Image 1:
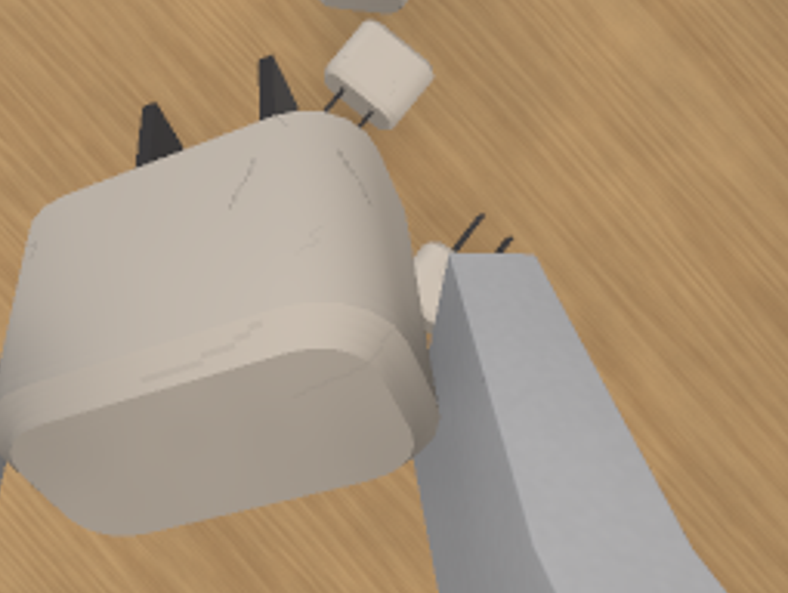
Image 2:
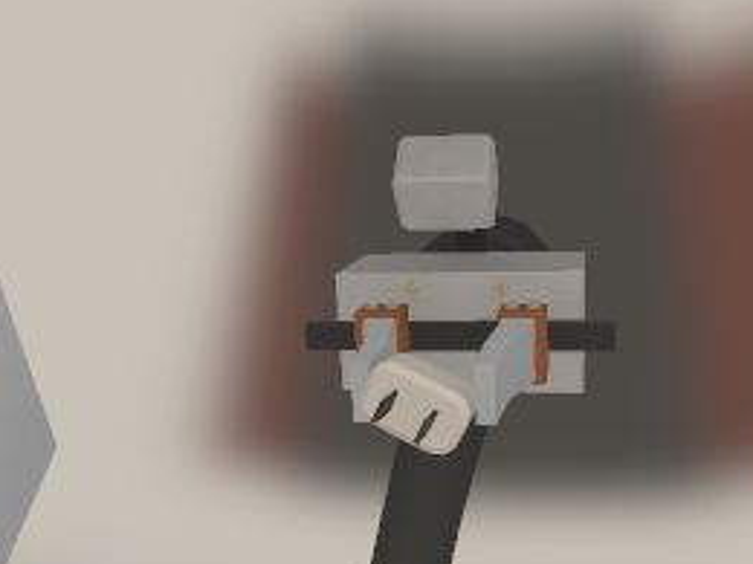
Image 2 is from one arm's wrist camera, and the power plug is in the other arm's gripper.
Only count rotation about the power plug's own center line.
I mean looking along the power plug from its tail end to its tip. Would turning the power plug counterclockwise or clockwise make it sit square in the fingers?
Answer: Clockwise
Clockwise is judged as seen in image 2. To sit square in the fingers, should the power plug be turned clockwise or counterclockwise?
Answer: Counterclockwise
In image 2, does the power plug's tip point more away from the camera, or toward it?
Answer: Toward
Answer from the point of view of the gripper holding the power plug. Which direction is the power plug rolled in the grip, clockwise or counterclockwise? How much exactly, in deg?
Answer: Counterclockwise, 26°
